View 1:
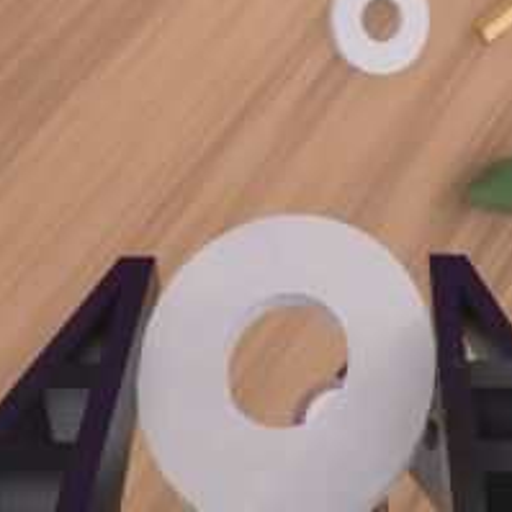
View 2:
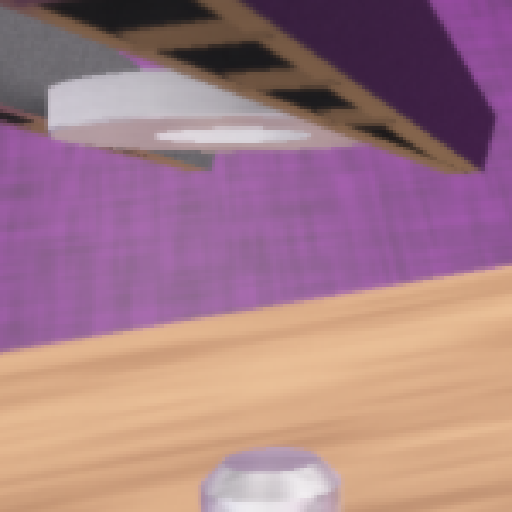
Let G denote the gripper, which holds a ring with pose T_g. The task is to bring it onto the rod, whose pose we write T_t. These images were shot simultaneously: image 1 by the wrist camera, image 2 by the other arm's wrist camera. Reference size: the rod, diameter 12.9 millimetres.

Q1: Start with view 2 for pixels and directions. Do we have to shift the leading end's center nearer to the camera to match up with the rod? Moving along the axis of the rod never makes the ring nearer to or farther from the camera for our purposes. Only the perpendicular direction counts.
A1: yes
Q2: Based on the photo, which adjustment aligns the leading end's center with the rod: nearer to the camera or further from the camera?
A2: nearer
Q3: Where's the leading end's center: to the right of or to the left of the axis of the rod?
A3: left
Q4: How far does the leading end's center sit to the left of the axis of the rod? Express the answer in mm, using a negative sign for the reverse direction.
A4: +2.8
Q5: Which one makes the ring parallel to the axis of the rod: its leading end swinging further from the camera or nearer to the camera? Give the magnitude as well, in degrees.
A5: further, 6°
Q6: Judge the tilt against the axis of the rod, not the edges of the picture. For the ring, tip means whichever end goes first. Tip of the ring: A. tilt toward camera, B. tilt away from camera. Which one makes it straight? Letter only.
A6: B
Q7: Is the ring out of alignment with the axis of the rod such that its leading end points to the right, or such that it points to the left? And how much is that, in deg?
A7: left, 1°
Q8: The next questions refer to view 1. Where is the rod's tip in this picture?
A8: (336, 424)
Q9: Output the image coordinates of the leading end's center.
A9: (289, 369)
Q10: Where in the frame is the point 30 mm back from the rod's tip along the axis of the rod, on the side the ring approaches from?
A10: (327, 369)
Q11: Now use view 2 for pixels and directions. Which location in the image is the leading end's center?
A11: (233, 136)
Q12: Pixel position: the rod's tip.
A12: (270, 459)
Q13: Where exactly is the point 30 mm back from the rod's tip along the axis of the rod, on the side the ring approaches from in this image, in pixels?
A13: (262, 131)
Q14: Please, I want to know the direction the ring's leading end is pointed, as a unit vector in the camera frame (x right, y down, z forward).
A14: [0.02, 0.99, -0.14]
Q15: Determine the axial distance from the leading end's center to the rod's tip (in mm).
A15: 29.6 mm
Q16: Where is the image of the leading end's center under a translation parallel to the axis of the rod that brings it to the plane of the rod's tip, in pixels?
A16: (240, 451)
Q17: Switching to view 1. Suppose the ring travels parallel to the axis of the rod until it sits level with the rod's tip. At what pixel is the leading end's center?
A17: (304, 424)
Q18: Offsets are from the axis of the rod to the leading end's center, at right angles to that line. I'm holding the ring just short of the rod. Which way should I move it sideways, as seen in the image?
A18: Right.
